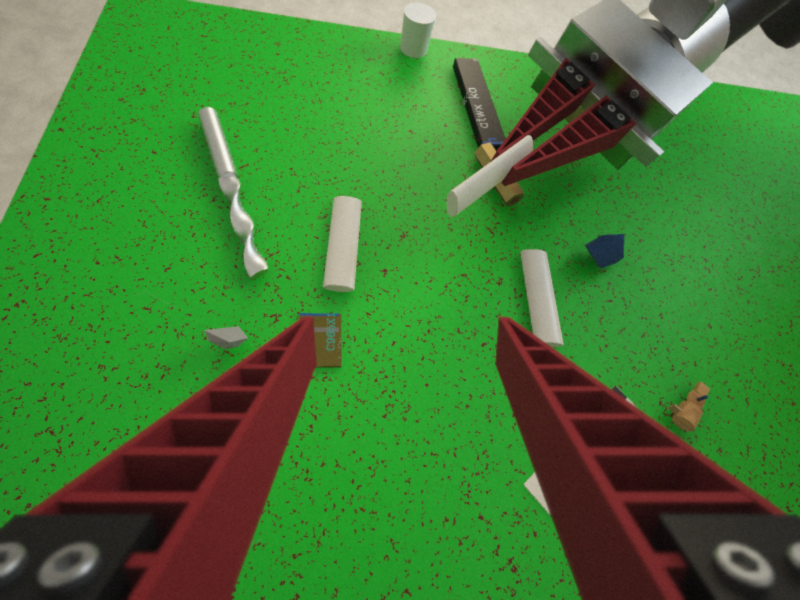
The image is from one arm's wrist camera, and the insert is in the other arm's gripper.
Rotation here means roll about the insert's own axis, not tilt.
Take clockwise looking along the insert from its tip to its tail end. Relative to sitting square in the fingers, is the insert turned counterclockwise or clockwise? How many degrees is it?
counterclockwise, 19.2°

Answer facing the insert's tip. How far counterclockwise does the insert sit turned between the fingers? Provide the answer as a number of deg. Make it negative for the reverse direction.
+19.2

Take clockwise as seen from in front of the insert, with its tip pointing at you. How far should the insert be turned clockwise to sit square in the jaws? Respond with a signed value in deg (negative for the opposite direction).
+19.2

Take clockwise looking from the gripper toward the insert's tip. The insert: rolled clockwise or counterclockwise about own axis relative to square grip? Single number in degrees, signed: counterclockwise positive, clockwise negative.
-19.2
